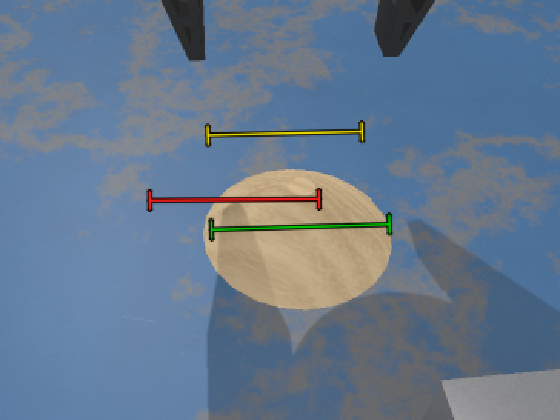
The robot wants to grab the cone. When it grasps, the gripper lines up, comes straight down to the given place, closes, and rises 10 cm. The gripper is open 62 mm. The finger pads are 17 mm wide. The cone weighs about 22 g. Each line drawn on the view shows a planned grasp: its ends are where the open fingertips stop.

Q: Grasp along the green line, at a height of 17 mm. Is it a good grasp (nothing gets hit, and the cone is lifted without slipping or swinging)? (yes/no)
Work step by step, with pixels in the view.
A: Open fingertips: (211, 229) and (389, 224)
Way in: clear.
The fingers overlap it by 7 mm from their tips.
They meet a corner or a slope.
That's too steep for friction to hold.
Answer: no
